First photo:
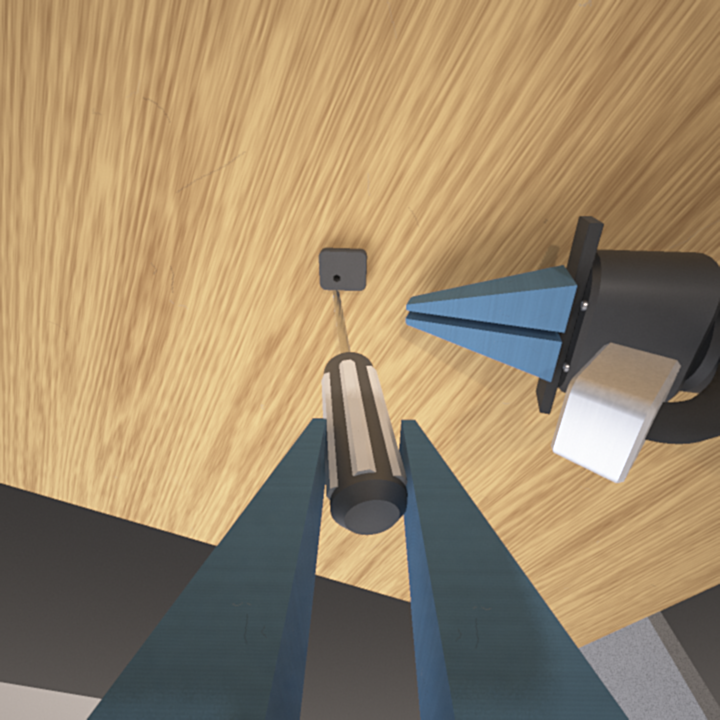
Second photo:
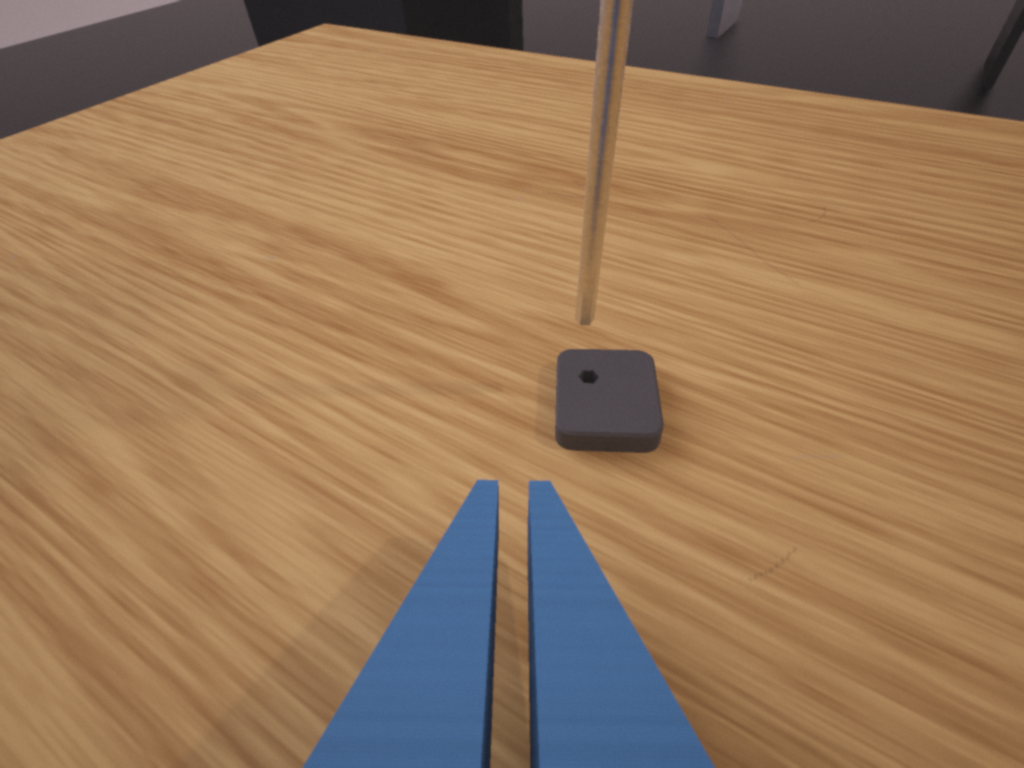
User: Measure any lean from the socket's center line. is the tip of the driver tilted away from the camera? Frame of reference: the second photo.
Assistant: yes

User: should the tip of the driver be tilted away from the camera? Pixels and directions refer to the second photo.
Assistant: no

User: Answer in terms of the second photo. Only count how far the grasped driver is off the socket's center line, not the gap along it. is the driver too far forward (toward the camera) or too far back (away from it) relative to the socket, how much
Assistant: too far forward, 1.1 mm

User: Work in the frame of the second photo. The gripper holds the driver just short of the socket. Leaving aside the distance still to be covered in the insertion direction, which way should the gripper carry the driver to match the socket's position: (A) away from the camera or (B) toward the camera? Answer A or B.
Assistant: A

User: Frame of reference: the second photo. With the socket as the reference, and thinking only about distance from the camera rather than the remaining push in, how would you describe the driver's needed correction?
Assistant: Further from the camera

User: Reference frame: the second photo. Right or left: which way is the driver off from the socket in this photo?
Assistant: It's off to the left.

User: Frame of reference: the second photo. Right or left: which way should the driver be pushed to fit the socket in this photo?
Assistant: It should be pushed to the right.
